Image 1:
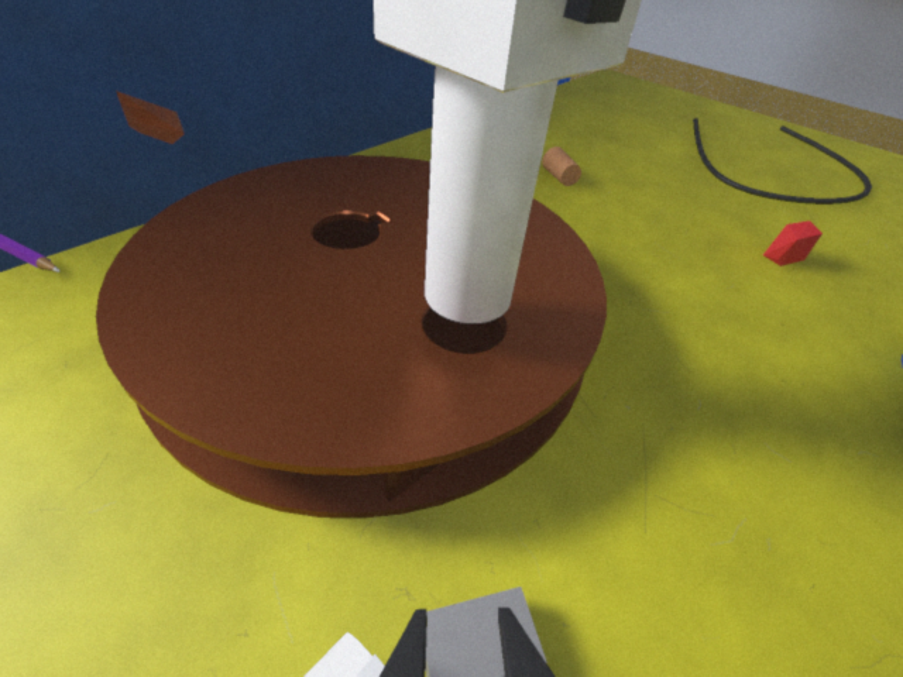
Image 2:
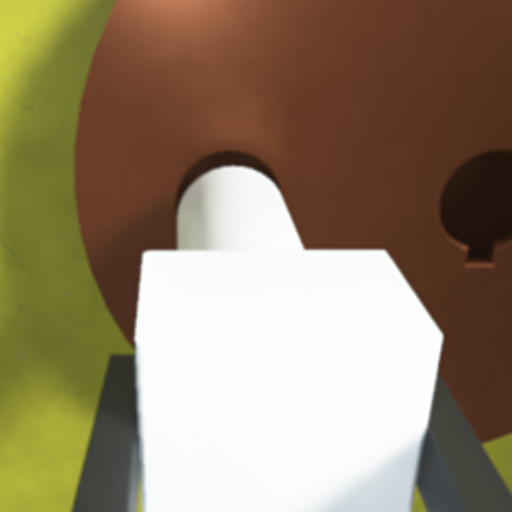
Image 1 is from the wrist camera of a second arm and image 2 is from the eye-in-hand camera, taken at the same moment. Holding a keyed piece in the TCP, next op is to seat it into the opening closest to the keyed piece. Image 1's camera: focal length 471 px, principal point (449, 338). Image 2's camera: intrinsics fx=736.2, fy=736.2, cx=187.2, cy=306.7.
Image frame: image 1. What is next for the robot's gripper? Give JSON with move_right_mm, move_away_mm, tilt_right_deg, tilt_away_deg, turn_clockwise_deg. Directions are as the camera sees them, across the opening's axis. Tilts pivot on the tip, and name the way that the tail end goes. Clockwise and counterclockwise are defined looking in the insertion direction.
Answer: {"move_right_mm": 0.0, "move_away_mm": -0.1, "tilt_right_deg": 0, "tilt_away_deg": 0, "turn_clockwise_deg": 0}
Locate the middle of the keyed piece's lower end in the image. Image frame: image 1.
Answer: (468, 294)
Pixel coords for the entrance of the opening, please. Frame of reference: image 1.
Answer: (464, 322)
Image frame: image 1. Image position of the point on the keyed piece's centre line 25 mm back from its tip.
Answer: (474, 246)
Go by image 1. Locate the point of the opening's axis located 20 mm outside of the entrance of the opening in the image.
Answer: (468, 289)
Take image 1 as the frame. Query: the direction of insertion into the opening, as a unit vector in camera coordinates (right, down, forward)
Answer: [-0.08, 0.71, 0.70]
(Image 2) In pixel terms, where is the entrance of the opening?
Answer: (228, 203)
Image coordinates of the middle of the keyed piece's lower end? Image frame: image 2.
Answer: (231, 219)
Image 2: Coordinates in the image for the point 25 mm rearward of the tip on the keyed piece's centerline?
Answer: (236, 245)
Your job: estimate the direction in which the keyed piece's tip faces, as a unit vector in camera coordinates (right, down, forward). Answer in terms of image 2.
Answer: [-0.02, -0.45, 0.89]
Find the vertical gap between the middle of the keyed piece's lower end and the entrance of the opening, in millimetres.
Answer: 17.3
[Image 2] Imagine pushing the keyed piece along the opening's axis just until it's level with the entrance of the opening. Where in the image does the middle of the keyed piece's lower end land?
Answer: (228, 203)
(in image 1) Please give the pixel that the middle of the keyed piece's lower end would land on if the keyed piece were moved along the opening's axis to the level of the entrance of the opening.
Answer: (464, 322)
